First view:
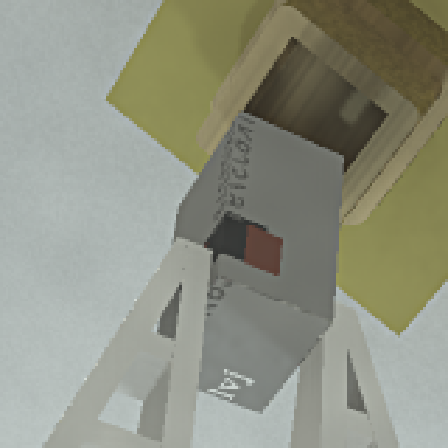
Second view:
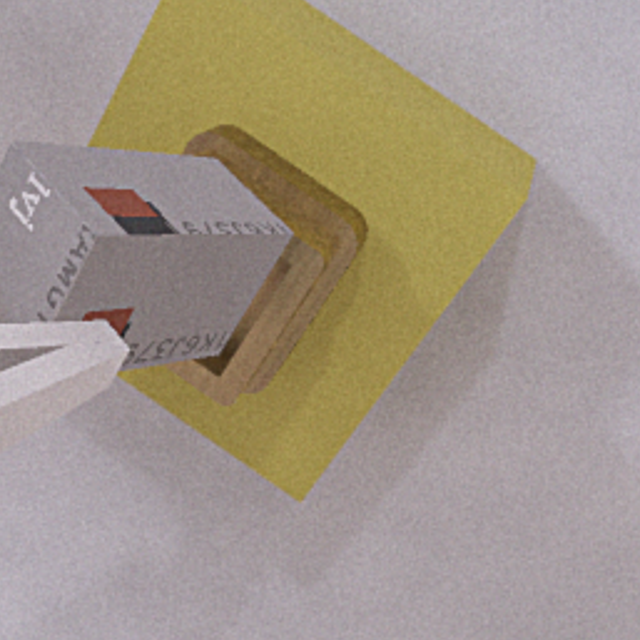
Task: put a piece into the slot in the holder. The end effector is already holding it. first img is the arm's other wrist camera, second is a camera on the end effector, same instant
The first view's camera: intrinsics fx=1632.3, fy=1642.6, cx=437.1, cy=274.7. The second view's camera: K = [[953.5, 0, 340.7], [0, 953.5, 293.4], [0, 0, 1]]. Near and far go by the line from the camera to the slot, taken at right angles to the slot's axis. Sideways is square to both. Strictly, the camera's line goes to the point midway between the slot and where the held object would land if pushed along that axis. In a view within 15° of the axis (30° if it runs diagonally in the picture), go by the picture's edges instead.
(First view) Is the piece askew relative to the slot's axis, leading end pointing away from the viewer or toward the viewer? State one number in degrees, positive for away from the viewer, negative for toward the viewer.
3
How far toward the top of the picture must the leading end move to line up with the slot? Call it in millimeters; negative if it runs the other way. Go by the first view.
0.8
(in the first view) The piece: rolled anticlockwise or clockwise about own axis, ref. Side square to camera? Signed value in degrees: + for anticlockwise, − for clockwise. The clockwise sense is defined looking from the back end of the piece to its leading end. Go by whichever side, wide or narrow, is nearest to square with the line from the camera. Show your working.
Across its leading end, its midline runs from (208, 158) to (310, 202)
Square to the camera, that would run from (203, 174) to (316, 188)
So it's rolled about 21° clockwise
=> -21
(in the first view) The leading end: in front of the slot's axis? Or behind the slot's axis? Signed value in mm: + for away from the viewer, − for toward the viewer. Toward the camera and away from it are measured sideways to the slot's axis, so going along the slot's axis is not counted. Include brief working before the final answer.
The first view: leading end at (260, 181), slot at (303, 127)
The second view: leading end at (218, 257), slot at (205, 288)
Let g be the gap along the axis, d the offset away from the first view's camera, and s the offset downward in the first view
s ≈ 0.8 mm
In the first view it looks 8.1 mm out along the axis: 0.58 g + 0.81 d = 8.1
In the second view it looks -3.3 mm out along the axis: 0.48 g - 0.87 d + 0.12 s = -3.3
Solving: g = 4.8 mm, d = 6.6 mm
=> 6.6
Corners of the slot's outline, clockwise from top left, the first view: (292, 36), (388, 114), (314, 213), (223, 139)
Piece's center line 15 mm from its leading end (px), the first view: (249, 270)
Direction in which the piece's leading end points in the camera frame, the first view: [0.00, -0.70, 0.72]
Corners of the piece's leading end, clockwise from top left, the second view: (216, 158), (294, 233), (219, 354), (149, 278)
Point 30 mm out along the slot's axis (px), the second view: (80, 396)
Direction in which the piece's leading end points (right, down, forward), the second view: [0.55, -0.06, 0.83]
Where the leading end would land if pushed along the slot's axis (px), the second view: (232, 245)
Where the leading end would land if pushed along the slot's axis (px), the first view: (277, 164)
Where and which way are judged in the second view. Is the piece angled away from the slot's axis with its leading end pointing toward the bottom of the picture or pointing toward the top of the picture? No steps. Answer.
Down
